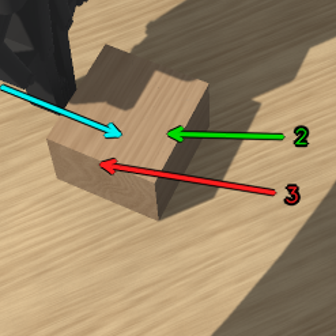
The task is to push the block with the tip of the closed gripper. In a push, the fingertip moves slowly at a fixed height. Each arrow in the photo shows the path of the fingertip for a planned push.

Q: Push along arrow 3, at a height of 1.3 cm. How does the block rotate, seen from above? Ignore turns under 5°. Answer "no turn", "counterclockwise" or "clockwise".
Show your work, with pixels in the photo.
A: The push goes from [273, 192] to [102, 164].
In the photo, it goes mostly left.
The center of mass is at [131, 131]. Projected to the push's height, it's at [132, 137].
The push's line passes below the center of mass.
Pushing left, below the center of mass, turns it clockwise.
Answer: clockwise
